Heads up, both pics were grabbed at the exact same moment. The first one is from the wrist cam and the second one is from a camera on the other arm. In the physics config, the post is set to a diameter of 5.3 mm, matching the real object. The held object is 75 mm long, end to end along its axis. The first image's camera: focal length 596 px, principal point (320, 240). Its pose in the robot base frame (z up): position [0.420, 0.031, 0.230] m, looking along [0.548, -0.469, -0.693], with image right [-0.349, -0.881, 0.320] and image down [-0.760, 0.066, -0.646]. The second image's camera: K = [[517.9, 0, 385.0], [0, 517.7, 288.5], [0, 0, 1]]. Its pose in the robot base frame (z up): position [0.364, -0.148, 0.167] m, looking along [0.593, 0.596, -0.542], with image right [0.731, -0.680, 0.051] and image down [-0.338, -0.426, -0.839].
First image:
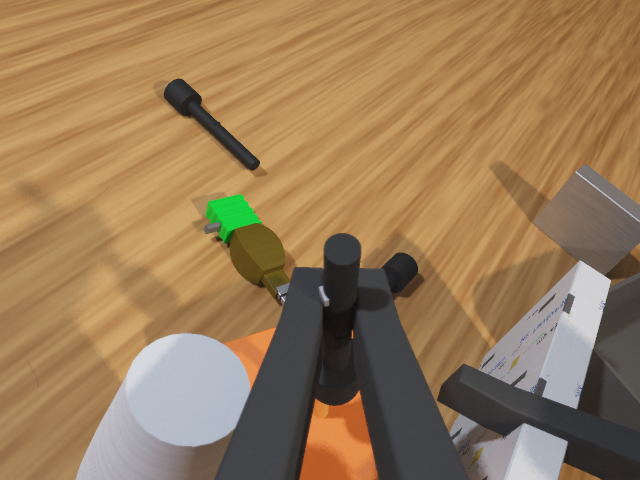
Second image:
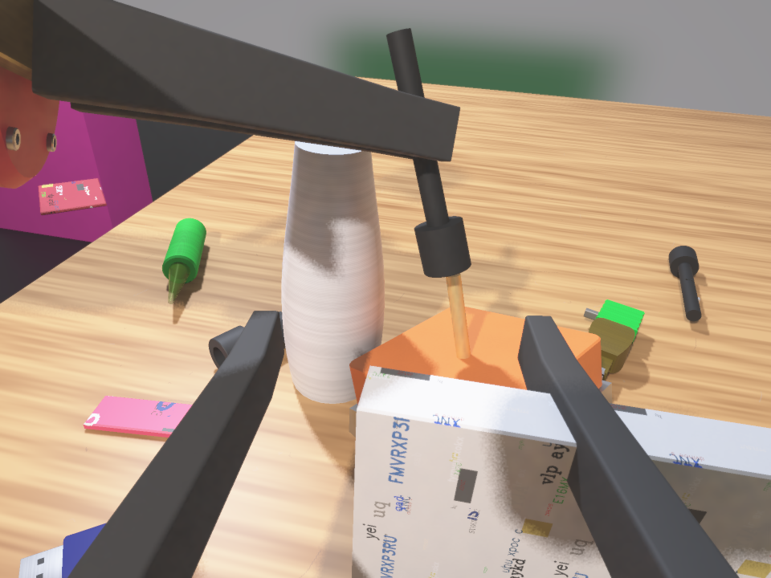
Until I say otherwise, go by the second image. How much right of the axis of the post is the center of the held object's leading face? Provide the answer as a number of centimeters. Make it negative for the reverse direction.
-0.16
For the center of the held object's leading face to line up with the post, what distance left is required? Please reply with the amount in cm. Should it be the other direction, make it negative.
-0.16
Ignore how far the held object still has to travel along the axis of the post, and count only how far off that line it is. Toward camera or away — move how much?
4.2 mm away from the camera.
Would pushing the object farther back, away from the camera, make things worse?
No
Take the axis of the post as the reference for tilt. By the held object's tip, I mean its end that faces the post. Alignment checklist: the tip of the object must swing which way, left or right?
left
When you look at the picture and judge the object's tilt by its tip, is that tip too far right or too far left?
The tip is too far right.
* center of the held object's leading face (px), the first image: (334, 379)
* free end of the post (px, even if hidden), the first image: (323, 374)
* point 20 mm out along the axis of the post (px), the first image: (325, 345)
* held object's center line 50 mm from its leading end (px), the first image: (339, 305)
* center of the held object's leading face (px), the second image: (447, 269)
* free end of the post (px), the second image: (453, 274)
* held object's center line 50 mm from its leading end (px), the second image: (416, 118)
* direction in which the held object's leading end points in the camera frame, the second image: [0.23, 0.92, 0.32]
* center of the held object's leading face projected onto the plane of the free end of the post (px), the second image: (448, 279)
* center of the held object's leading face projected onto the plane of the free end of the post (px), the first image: (333, 384)
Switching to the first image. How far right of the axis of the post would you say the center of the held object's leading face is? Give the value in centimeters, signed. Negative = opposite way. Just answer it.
+0.34
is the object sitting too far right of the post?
yes
